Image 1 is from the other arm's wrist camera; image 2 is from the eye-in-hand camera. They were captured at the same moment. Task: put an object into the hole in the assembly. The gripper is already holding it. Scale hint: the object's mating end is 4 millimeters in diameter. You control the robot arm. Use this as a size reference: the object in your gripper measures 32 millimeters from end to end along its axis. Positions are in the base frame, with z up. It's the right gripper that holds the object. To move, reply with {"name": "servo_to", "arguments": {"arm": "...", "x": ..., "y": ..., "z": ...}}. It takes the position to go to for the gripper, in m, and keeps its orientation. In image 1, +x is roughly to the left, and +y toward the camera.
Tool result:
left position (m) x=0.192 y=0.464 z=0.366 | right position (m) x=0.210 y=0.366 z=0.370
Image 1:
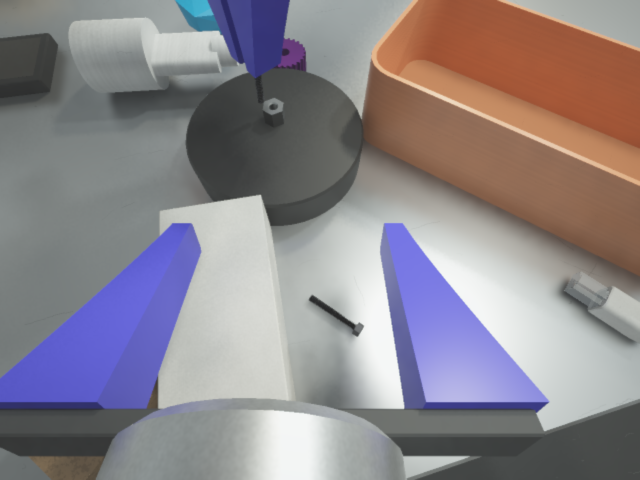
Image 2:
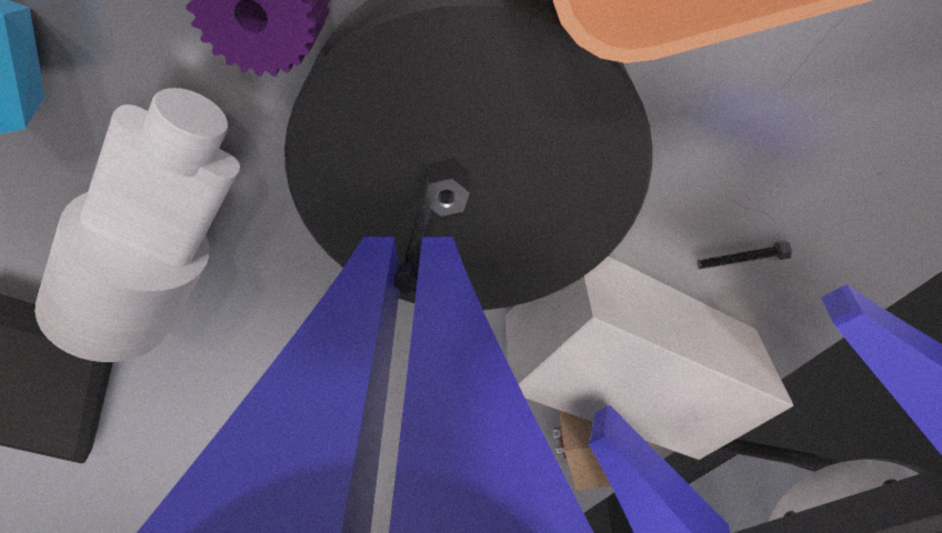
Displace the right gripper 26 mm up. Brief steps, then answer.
Now at x=0.210 y=0.366 z=0.370
Move by x=0.000 y=0.000 z=0.026
x: 0.210 + 0.000 = 0.210
y: 0.366 + 0.000 = 0.366
z: 0.370 + 0.026 = 0.396
=> {"name": "servo_to", "arguments": {"arm": "right", "x": 0.210, "y": 0.366, "z": 0.396}}
